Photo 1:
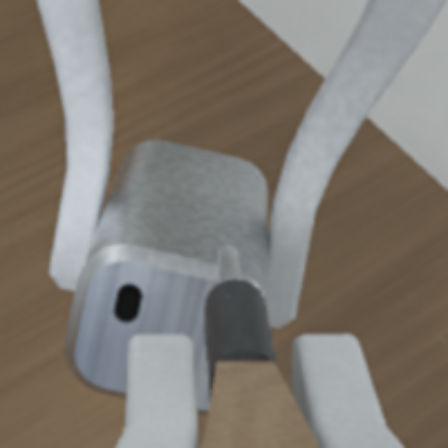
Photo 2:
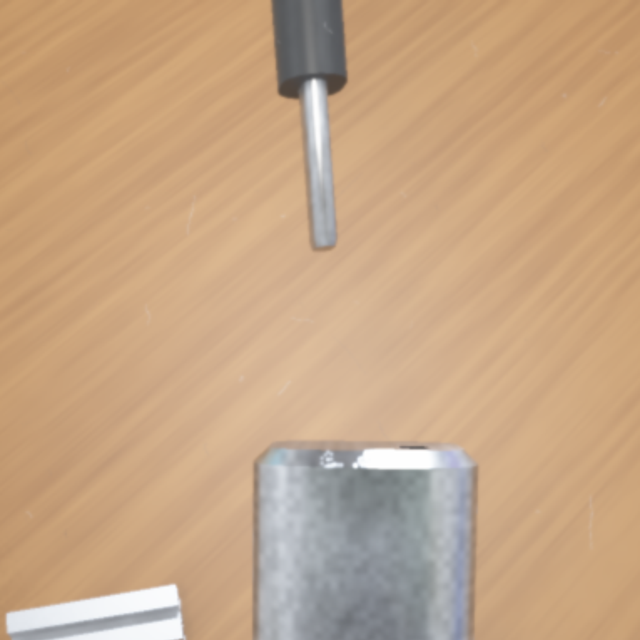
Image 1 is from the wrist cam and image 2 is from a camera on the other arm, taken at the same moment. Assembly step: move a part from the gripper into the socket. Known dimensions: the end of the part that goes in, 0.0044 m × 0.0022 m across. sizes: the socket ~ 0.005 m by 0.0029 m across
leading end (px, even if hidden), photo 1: [227, 260]
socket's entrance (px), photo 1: [128, 303]
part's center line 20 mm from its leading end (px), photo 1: [237, 337]
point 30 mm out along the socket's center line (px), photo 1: [100, 407]
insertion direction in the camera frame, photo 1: [0.06, -0.24, 0.97]
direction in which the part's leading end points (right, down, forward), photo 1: [-0.02, -0.27, 0.96]
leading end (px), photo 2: [323, 248]
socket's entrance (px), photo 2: [414, 447]
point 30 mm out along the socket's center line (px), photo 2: [419, 170]
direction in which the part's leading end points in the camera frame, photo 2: [0.07, 0.99, 0.08]
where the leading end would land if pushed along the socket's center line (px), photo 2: [321, 456]
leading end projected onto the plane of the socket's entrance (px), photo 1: [232, 206]
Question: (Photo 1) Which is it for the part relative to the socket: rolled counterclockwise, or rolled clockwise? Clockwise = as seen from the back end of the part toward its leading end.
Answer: counterclockwise
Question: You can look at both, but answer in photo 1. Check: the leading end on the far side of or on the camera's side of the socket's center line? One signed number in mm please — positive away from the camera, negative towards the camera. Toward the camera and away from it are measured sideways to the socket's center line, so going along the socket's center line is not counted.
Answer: -15.3
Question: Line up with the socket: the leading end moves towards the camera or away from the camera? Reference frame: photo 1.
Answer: away
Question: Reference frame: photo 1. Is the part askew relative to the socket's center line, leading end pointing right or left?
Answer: left
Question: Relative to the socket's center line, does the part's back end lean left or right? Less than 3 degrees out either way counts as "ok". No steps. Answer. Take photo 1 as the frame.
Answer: right
